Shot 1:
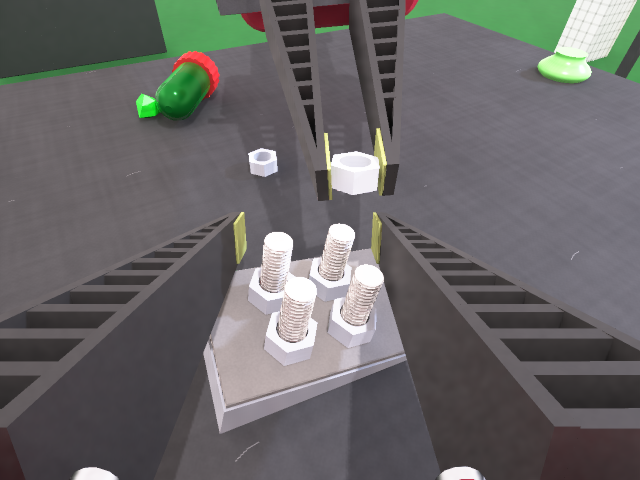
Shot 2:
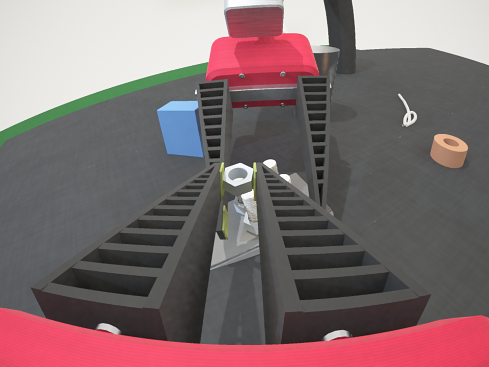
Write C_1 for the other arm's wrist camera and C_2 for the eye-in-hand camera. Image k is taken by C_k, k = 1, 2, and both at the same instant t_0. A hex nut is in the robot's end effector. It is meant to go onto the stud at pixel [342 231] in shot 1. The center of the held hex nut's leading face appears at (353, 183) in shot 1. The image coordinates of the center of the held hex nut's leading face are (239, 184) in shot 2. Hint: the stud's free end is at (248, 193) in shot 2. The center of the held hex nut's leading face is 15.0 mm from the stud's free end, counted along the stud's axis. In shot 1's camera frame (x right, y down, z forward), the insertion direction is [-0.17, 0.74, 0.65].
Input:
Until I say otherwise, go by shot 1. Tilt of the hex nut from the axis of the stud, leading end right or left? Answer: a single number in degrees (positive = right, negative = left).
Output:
10
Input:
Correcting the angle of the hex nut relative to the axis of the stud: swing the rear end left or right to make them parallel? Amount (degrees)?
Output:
Right, 10°
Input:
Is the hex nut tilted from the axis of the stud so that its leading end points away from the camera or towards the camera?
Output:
Towards
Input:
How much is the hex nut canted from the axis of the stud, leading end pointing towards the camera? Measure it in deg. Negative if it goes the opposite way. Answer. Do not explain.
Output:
5
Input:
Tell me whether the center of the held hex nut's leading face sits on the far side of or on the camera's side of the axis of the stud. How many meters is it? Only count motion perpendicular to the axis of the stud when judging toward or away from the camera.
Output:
Far side, 0.0092 m
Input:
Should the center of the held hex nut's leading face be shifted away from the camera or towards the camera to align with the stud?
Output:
Towards
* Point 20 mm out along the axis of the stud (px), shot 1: (355, 185)
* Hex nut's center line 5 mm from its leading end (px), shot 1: (354, 170)
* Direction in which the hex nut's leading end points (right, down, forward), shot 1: [-0.01, 0.83, 0.56]
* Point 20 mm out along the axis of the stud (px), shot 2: (240, 168)
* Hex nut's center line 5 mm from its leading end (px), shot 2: (238, 178)
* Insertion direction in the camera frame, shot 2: [0.24, 0.76, 0.60]
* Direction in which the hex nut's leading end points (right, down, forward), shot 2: [0.09, 0.69, 0.71]
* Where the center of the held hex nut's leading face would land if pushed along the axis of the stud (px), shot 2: (245, 203)
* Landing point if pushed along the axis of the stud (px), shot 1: (344, 216)
